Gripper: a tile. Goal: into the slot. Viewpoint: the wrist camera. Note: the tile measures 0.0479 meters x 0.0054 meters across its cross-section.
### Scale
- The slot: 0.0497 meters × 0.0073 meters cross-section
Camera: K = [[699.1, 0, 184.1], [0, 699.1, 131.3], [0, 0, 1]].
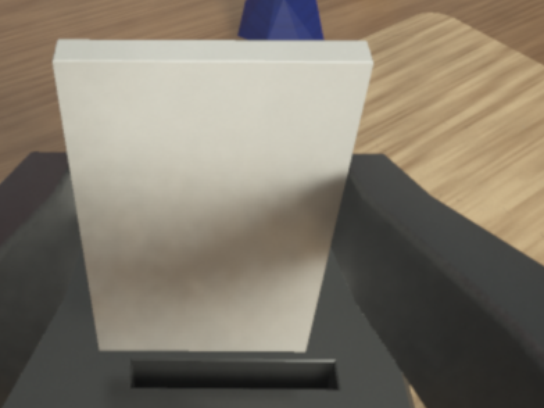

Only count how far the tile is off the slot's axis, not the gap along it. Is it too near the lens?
No
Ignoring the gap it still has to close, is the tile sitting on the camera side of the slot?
No
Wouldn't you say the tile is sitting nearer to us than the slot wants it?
No
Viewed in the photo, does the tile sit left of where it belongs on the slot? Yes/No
Yes
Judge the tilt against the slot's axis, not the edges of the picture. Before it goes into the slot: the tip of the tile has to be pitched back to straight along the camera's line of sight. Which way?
Toward the lens
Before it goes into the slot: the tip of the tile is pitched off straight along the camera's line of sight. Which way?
Away from the lens
